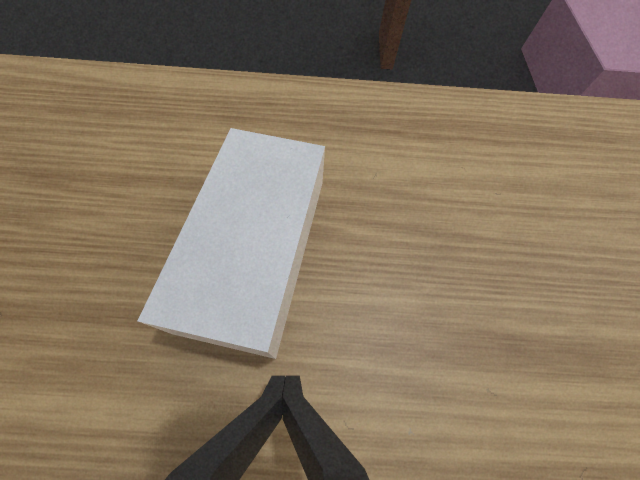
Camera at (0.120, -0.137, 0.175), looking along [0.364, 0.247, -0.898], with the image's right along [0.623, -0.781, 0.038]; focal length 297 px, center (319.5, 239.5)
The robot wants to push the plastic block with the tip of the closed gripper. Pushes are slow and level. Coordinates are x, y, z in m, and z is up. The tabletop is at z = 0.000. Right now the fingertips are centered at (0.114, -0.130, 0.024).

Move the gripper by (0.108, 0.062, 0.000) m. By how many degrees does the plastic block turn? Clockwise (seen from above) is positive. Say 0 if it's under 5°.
0
